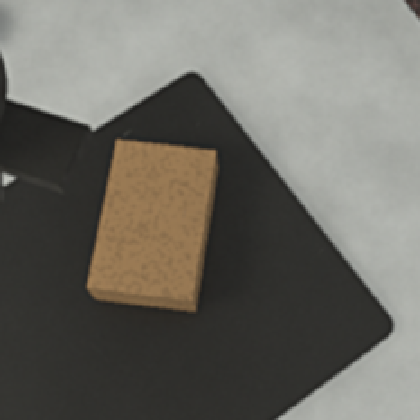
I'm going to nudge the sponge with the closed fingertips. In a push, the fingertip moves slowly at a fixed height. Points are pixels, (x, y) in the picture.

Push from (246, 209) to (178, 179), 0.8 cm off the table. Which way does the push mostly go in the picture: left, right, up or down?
left

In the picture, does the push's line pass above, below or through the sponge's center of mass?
Above it

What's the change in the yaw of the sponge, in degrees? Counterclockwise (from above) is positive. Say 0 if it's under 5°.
29
